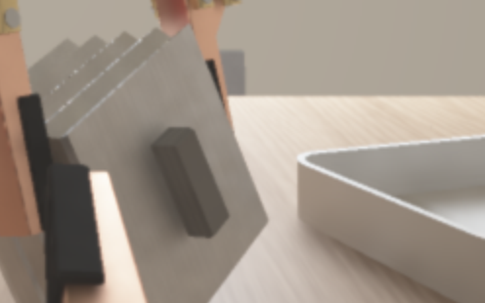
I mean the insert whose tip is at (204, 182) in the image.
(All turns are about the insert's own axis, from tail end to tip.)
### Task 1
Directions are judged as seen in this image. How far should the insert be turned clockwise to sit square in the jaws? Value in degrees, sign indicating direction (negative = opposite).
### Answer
+22
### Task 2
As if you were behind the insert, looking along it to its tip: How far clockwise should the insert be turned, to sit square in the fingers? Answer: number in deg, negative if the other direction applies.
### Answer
-22
